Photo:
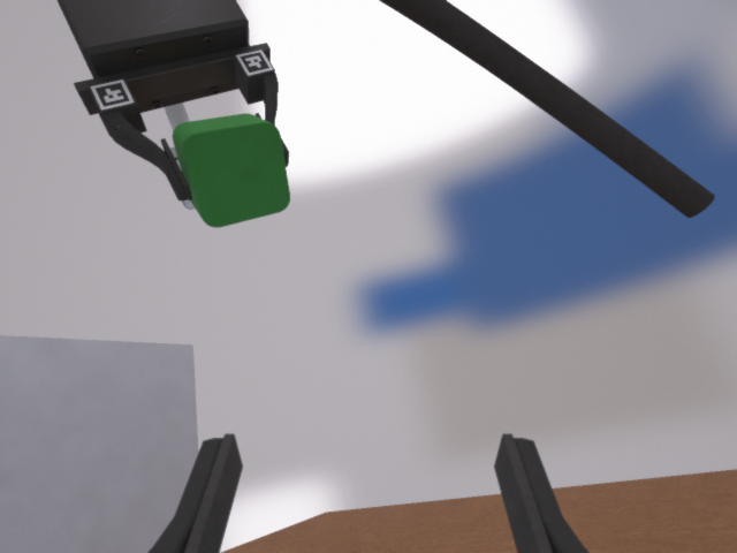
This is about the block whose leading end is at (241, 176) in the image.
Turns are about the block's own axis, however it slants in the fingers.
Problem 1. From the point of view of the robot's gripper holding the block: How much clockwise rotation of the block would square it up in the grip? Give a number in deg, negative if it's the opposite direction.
6
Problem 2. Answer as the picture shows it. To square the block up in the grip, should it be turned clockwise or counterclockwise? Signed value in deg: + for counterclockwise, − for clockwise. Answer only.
6
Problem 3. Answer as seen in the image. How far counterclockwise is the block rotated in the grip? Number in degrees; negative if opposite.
-6
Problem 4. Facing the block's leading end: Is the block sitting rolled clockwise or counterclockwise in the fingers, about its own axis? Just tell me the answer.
Clockwise
